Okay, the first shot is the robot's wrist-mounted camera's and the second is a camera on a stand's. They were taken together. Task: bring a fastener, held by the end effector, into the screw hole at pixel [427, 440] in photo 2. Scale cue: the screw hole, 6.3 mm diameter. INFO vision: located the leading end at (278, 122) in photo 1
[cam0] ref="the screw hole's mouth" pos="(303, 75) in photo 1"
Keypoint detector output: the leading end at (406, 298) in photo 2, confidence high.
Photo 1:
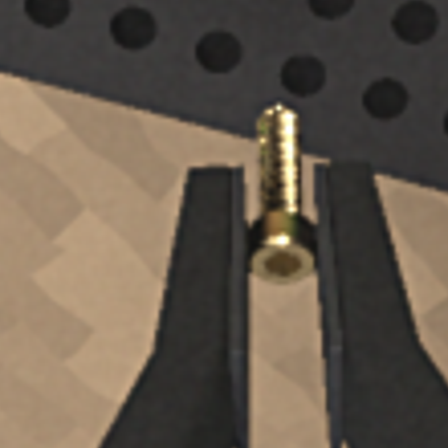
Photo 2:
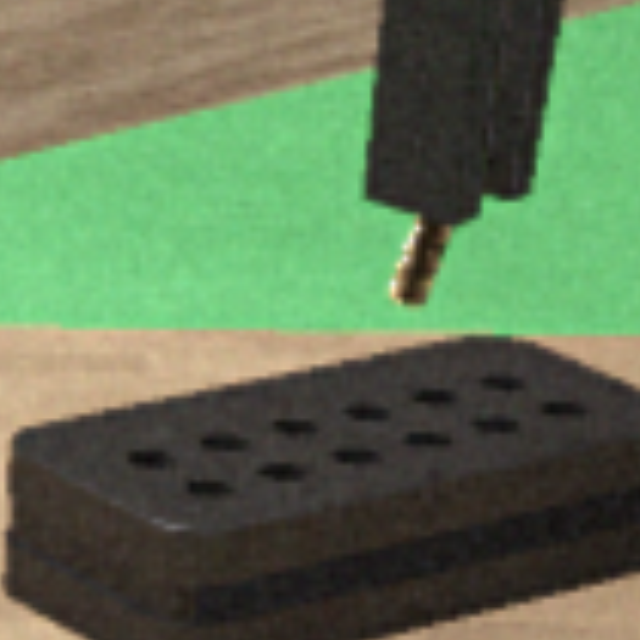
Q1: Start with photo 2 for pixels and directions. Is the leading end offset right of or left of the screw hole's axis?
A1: left
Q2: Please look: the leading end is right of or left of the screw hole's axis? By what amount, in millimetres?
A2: 4.0 mm left
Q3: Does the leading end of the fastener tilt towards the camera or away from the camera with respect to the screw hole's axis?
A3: away
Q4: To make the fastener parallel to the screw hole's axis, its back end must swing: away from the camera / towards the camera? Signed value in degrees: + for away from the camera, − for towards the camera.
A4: 9
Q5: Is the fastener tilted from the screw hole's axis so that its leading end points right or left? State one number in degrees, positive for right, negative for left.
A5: -15
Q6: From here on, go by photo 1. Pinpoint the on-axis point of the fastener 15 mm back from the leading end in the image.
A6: (281, 214)
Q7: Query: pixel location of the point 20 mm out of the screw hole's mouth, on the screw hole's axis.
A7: (309, 143)
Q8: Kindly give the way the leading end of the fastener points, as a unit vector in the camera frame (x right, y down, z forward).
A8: [-0.02, -0.73, 0.68]
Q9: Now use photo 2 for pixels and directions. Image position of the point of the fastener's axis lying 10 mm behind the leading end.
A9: (433, 230)
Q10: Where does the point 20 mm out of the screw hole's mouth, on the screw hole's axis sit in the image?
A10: (440, 290)
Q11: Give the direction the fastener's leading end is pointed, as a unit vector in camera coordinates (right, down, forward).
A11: [-0.30, 0.84, 0.45]
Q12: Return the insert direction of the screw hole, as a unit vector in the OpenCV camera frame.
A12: [-0.06, 0.95, 0.31]
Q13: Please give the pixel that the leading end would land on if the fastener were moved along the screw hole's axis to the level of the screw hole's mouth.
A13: (395, 443)
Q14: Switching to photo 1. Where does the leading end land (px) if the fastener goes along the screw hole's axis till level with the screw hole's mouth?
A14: (276, 58)
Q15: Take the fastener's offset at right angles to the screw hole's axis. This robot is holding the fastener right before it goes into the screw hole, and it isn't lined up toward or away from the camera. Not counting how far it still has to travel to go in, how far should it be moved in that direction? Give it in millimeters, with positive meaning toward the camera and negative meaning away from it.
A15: -2.8 mm
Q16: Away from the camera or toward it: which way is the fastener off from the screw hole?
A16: toward
